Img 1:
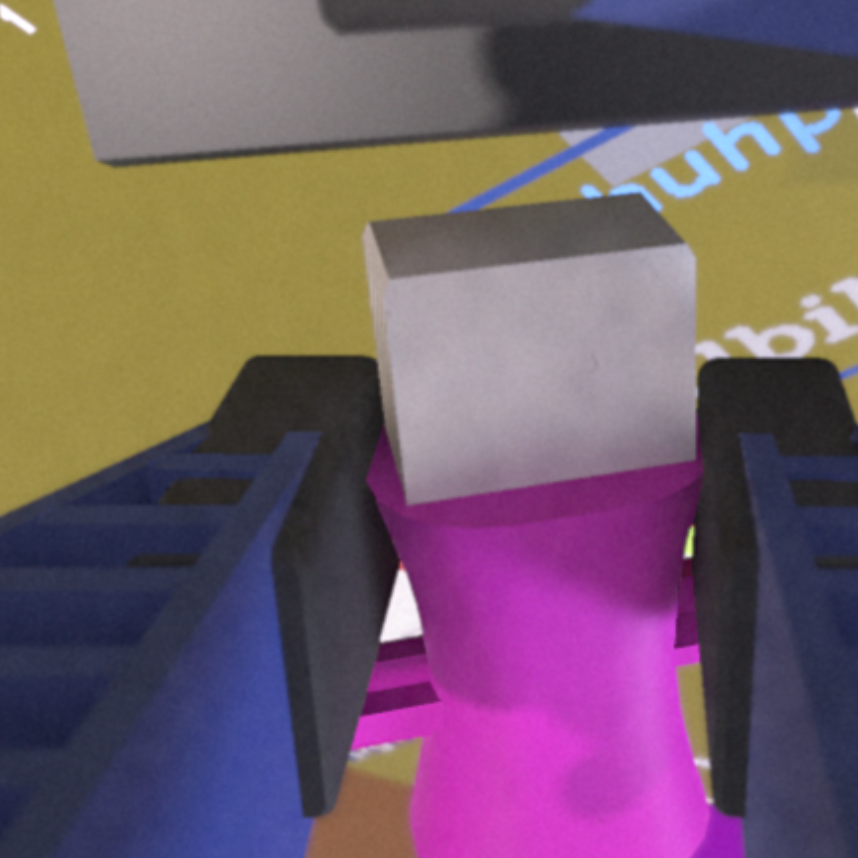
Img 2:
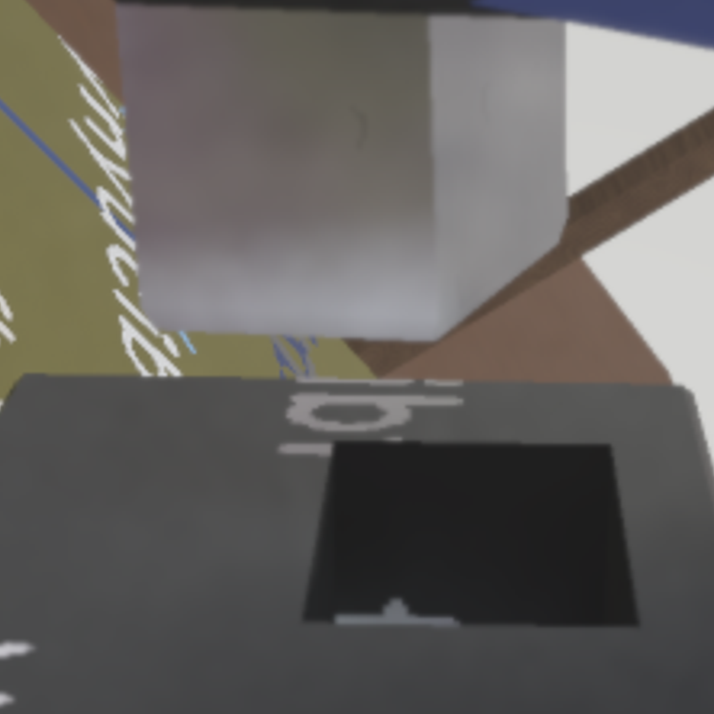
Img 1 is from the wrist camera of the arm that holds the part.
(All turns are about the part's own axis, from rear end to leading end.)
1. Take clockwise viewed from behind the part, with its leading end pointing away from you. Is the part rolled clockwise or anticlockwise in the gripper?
Clockwise

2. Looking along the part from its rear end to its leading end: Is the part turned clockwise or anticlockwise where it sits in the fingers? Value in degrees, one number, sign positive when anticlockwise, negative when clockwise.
-15.3

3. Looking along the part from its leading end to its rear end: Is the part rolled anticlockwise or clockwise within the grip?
Anticlockwise

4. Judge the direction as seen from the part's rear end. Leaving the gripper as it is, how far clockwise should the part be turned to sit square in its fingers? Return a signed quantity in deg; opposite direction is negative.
-15.3
